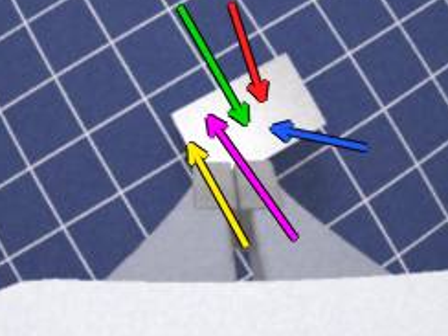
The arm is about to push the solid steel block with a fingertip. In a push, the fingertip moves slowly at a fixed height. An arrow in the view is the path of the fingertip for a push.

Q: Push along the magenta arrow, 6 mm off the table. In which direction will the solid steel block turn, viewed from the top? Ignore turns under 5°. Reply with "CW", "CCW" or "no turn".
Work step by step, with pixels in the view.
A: The push goes from (294, 237) to (209, 118).
In the view, it goes mostly up.
The center of mass is at (247, 122).
The push's line passes left of the center of mass.
Pushing up, left of the center of mass, turns it clockwise.
Answer: CW
